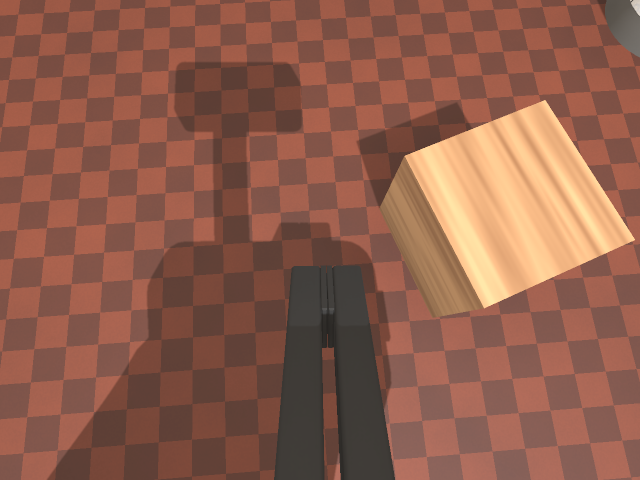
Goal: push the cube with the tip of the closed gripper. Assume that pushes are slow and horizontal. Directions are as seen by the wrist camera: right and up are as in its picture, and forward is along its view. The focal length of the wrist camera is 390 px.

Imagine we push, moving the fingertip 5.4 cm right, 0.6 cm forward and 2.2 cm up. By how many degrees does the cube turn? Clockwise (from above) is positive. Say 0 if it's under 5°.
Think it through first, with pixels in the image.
The push goes from [326, 283] to [480, 218].
In the image, it goes mostly right.
The center of mass is at [482, 221]. Projected to the push's height, it's at [497, 210].
The push's line passes through the center of mass.
Pushing right, through the center of mass, slides it with almost no turn.
Answer: 0

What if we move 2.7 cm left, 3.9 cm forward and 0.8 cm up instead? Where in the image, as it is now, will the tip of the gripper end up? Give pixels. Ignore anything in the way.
[261, 254]

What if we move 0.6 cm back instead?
[326, 286]

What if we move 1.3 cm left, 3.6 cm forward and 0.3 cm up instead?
[293, 266]
